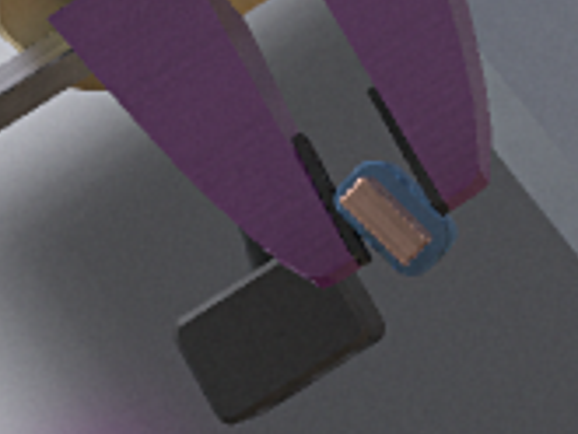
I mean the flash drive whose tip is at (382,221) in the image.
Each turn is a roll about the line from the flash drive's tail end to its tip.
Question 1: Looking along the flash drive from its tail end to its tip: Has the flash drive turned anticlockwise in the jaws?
no
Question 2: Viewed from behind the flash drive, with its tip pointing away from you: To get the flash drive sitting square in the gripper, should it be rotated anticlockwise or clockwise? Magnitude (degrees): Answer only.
anticlockwise, 13°
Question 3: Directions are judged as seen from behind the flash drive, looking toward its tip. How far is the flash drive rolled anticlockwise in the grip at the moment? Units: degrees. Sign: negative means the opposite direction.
-13
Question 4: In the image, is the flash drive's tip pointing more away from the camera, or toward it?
toward
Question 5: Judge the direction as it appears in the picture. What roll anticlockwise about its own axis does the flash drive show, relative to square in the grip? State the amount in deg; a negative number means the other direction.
13
